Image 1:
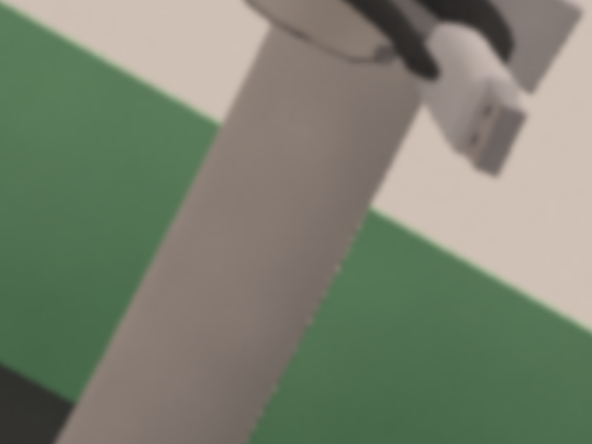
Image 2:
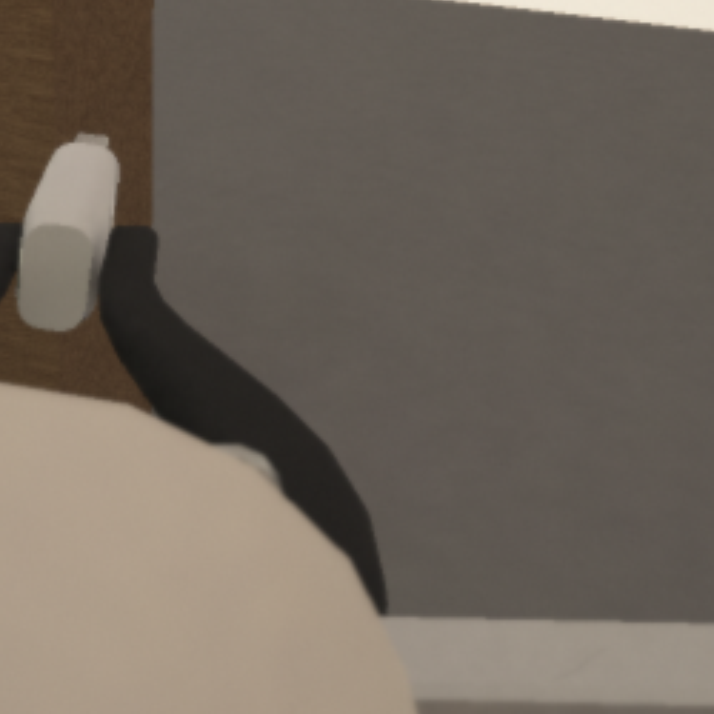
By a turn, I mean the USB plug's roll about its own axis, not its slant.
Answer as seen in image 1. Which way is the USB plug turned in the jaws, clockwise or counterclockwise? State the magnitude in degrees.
Counterclockwise, 7°
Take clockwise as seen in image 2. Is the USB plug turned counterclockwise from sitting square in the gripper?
No
